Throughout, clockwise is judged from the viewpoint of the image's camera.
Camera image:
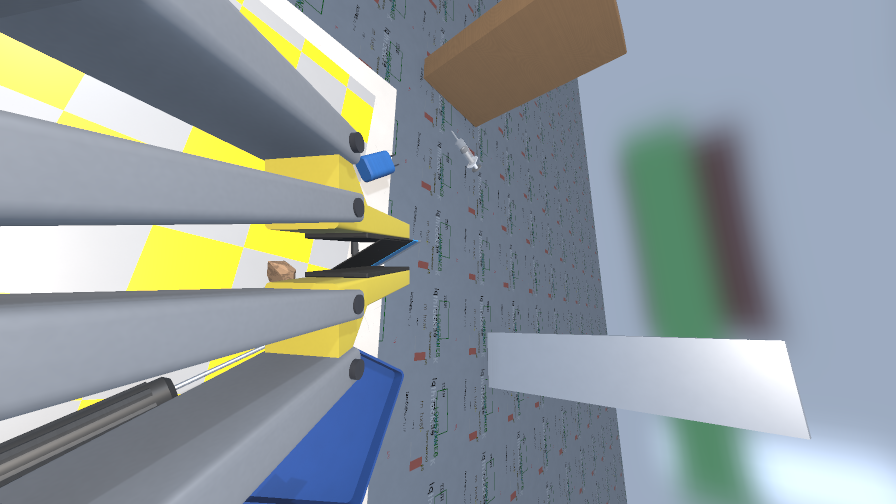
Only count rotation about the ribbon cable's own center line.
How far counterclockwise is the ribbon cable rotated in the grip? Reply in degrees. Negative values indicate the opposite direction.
29
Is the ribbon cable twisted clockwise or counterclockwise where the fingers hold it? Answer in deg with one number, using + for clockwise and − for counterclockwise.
-29
